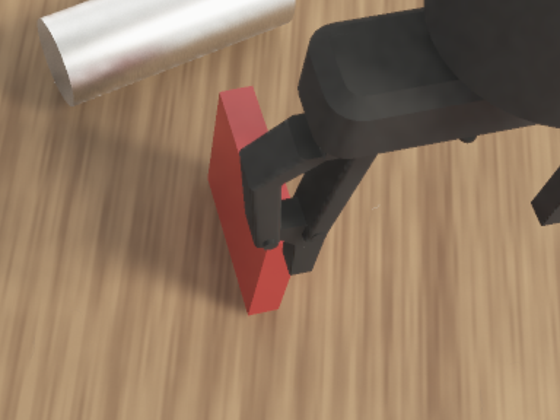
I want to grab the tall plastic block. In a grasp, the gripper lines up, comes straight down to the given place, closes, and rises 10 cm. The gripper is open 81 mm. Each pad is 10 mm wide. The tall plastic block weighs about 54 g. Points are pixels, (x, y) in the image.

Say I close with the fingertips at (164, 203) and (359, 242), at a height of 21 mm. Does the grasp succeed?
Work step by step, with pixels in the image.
Way in: clear.
The fingers overlap it by 47 mm from their tips.
Width at the pads: 22 mm
Once gripped, the pads press on it head-on.
Weight: about 54 g
Center of mass: (250, 205), 0 mm horizontally from the middle of where it's gripped
The pads can hold that.
Answer: Yes
